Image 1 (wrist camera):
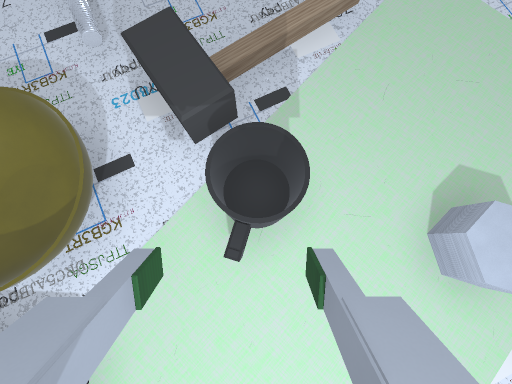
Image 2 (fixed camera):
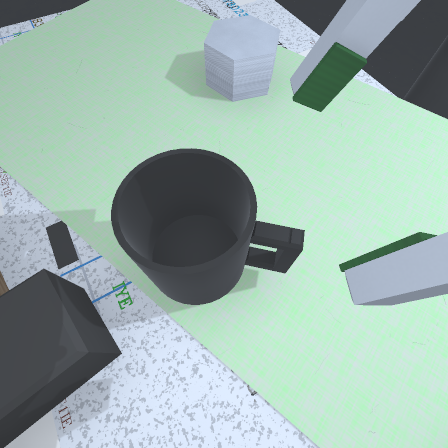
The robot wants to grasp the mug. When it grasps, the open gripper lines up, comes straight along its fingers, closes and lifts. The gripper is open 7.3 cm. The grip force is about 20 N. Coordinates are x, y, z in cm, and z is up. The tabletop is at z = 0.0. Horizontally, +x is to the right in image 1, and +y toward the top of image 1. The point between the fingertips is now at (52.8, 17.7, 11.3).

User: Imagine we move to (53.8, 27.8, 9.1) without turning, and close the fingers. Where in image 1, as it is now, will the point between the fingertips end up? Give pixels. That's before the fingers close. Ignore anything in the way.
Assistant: (255, 105)

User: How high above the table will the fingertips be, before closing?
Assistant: 9.1 cm

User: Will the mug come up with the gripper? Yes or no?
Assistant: No
